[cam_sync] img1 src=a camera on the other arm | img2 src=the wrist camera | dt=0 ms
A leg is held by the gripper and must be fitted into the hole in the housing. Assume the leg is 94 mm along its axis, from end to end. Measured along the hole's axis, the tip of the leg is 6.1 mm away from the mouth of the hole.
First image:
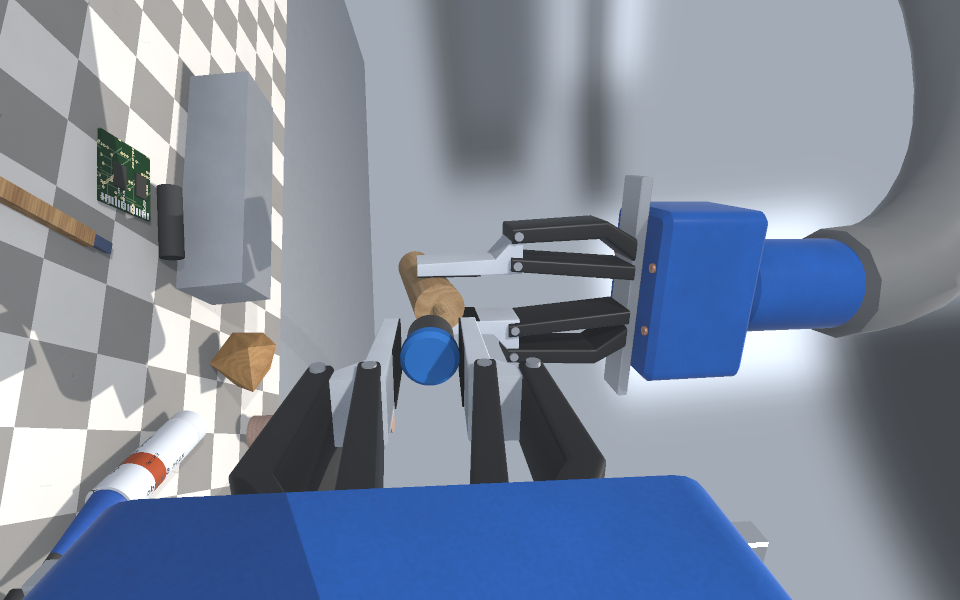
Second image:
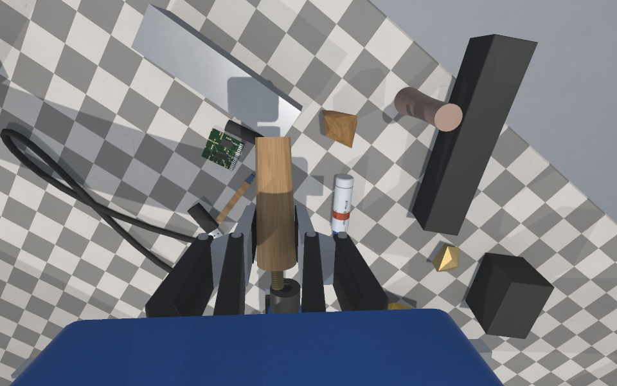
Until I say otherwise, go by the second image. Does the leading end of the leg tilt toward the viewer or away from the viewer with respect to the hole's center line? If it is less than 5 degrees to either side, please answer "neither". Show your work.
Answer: If it were straight, the leg would be seen about 52° from end-on
It's seen about 63° from end-on
Its back end leans 63 - 52 = 11° away from the viewer, so its leading end points toward the viewer
Answer: toward
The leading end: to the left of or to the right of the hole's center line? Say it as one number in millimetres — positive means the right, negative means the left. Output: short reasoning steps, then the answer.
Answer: Leading end at (277, 287), hole at (285, 287)
Gap along the axis ≈ 6.1 mm
Pushed straight in, it lands at (277, 295)
Its miss has a component of 7.6 px to the left
Scale that way ≈ 1.53 px/mm
Offset = 7.6 / 1.53 = 5.0 mm
Answer: -5.0
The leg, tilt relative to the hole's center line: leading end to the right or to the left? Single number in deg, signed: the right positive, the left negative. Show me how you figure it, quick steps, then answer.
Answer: Leading end at (277, 287)
50 mm back along its center line: (275, 210)
If it were straight, that would be at (277, 215)
The difference has a component of 2.5 px to the left
At about 1.69 px/mm, that's 2.5 / 1.69 = 1.5 mm
Its back end leans asin(1.5 / 50) = 2° that way, so its leading end points to the right
Answer: +2
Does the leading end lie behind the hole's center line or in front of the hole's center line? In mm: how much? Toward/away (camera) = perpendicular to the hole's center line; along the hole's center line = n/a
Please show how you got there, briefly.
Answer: The second image: leading end at (277, 287), hole at (285, 287)
The first image: leading end at (447, 321), hole at (430, 336)
Let g be the gap along the axis, d the offset away from the second image's camera, and s the offset to the right in the second image
s ≈ -5.0 mm
In the second image it looks 0.2 mm out along the axis: 0.79 g + 0.61 d + 0.01 s = 0.2
In the first image it looks 7.2 mm across the axis (right is positive): -1.0 d + 0.04 s = 7.2
Solving: g = 6.0 mm, d = -7.4 mm
Answer: in front, 7.4 mm
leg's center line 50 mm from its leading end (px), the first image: (427, 288)
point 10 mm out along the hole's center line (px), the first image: (430, 328)
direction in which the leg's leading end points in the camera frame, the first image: [0.28, 0.32, -0.91]
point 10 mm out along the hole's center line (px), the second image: (285, 274)
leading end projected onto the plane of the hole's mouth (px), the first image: (447, 325)
